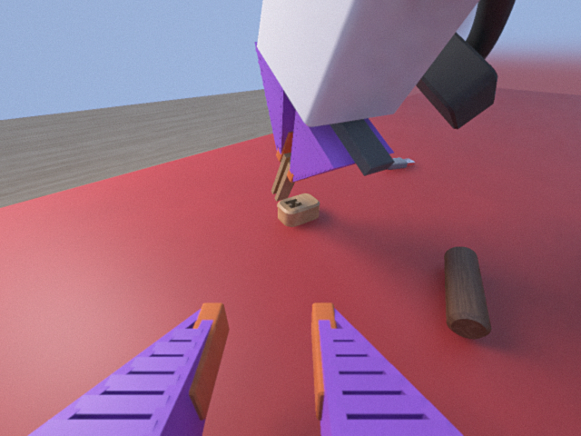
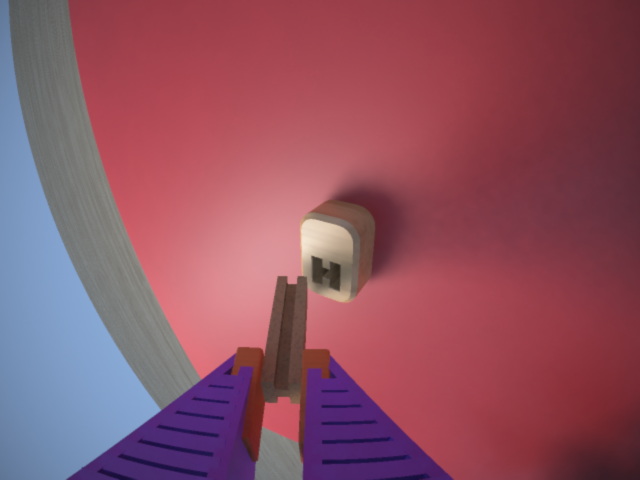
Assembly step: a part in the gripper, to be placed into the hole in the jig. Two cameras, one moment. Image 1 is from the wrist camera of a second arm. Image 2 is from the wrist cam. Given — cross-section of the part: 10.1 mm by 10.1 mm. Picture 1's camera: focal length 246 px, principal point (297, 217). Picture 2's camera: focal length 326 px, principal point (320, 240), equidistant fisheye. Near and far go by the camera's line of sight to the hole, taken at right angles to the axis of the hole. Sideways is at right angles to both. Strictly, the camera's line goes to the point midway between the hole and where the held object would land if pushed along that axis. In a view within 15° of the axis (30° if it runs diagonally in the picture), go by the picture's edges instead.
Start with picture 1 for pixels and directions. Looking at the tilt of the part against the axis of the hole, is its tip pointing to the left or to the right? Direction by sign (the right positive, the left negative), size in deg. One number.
-14
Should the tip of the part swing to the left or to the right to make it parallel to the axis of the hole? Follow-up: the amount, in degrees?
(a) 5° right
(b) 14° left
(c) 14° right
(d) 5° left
c
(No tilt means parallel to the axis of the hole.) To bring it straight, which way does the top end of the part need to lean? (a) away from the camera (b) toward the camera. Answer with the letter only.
a
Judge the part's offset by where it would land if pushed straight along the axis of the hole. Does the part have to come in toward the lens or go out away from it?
in
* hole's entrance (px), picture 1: (293, 203)
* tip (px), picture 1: (279, 194)
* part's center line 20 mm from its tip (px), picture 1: (285, 179)
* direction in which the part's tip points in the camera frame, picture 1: [-0.28, 0.45, 0.85]
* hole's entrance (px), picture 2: (325, 273)
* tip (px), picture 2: (293, 287)
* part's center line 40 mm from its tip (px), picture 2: (283, 381)
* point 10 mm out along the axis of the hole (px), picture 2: (309, 289)
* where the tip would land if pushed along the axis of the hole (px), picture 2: (300, 280)
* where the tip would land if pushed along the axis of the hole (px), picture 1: (279, 199)
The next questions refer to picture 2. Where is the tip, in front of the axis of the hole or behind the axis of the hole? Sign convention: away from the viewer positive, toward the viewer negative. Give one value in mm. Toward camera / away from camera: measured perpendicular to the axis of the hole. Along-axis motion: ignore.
11.8
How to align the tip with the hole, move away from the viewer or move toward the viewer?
toward
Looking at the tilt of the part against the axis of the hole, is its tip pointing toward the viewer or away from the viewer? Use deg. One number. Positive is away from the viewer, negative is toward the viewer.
19
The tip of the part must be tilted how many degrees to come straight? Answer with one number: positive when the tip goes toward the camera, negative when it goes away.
+19°
